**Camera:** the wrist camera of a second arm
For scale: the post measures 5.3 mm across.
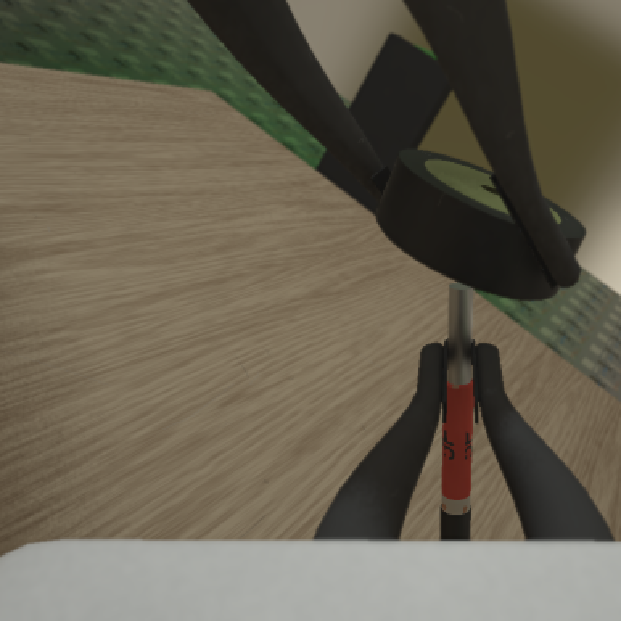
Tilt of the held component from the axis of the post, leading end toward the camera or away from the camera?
Away

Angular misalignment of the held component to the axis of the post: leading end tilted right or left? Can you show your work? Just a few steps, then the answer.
Leading end at (466, 251)
10 mm back along its center line: (485, 207)
If it were straight, that would be at (467, 203)
The difference has a component of 18.1 px right
At about 4.98 px/mm, that's 18.1 / 4.98 = 3.6 mm
Its tail end leans asin(3.6 / 10) = 21° that way, so its leading end points left
Answer: Left

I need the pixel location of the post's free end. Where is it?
(461, 285)

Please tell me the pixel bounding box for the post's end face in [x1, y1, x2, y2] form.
[448, 282, 473, 289]

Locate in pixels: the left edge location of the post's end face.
(448, 285)

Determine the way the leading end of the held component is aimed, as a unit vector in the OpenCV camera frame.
[-0.38, 0.88, 0.27]

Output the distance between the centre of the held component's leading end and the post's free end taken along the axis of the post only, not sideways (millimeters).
8.3

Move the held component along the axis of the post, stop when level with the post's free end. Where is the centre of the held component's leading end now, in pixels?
(465, 290)
